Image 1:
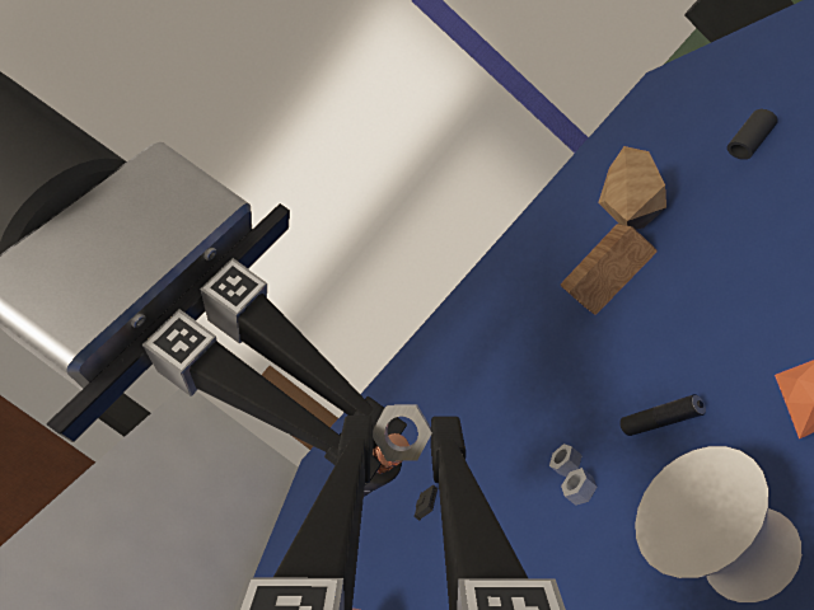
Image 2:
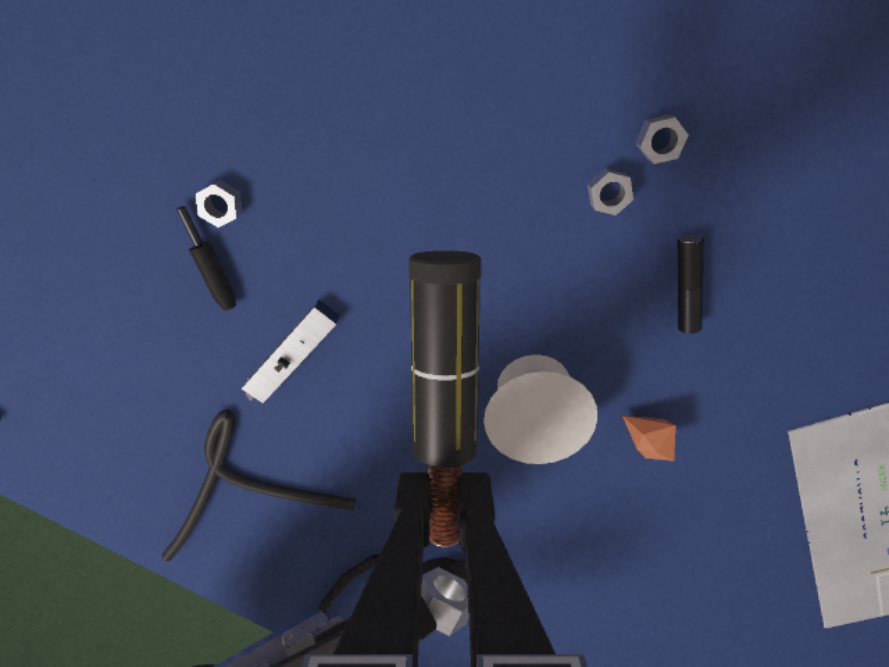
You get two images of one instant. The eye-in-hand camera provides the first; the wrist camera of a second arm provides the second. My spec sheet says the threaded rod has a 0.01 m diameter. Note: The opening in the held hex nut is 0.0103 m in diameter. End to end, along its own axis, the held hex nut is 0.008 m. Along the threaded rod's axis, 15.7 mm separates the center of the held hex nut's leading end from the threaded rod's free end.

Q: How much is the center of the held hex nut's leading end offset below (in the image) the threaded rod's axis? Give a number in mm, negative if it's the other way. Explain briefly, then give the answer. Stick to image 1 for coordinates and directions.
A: Leading end at (403, 430), threaded rod at (396, 447)
Gap along the axis ≈ 15.7 mm
Pushed straight on, it lands at (392, 439)
Its miss has a component of 7.8 px toward the top of the picture
Scale that way ≈ 2.96 px/mm
Offset = 7.8 / 2.96 = 2.6 mm
Answer: -2.6
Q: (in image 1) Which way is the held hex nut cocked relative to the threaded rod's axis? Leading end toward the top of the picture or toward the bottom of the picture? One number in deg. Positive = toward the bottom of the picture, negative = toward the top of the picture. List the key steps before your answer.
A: Leading end at (403, 430)
10 mm back along its center line: (400, 434)
If it were straight, that would be at (411, 423)
The difference has a component of 10.4 px toward the bottom of the picture
At about 3.35 px/mm, that's 10.4 / 3.35 = 3.1 mm
Its back end leans asin(3.1 / 10) = 18° that way, so its leading end points toward the top of the picture
Answer: -18
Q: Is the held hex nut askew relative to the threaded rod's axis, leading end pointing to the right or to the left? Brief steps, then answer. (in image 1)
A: Leading end at (403, 430)
10 mm back along its center line: (400, 434)
If it were straight, that would be at (411, 423)
The difference has a component of 9.8 px to the left
At about 3.24 px/mm, that's 9.8 / 3.24 = 3.0 mm
Its back end leans asin(3.0 / 10) = 17° that way, so its leading end points to the right
Answer: right
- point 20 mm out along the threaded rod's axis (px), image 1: (411, 436)
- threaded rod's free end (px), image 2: (444, 536)
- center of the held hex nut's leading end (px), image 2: (449, 588)
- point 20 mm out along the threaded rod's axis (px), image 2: (444, 593)
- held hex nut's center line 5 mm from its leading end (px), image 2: (442, 601)
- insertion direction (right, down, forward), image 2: [0.00, -0.96, -0.29]
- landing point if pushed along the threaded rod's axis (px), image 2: (449, 542)
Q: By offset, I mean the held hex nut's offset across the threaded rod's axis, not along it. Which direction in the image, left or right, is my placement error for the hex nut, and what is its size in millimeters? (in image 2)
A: Right, 1.4 mm
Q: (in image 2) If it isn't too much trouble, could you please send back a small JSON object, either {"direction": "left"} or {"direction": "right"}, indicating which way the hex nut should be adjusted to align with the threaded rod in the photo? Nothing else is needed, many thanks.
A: {"direction": "left"}
